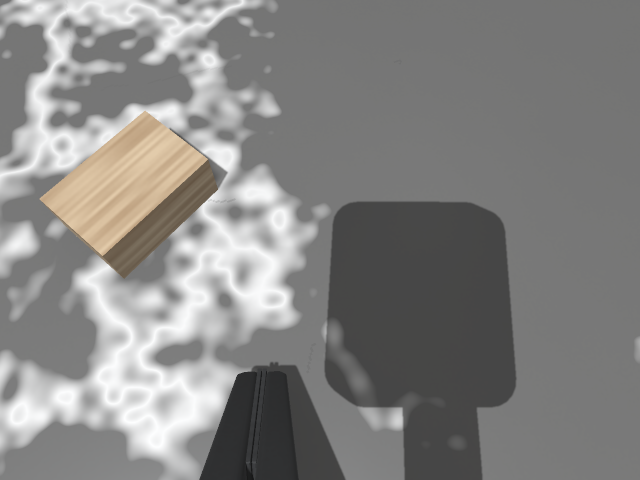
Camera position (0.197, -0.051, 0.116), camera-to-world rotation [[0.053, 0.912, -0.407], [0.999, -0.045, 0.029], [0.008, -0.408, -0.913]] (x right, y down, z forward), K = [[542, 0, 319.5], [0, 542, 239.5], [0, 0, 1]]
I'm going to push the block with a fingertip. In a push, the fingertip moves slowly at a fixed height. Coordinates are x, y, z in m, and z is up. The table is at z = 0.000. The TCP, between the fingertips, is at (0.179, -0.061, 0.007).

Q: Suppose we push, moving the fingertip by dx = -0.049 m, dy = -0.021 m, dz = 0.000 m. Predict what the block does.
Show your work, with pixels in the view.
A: The push goes from (263, 384) to (171, 175).
In the view, it goes mostly up.
The center of mass is at (134, 193).
The push's line passes right of the center of mass.
Pushing up, right of the center of mass, turns it counterclockwise.
Answer: It slides, and turns counterclockwise by about 35° (seen from above).
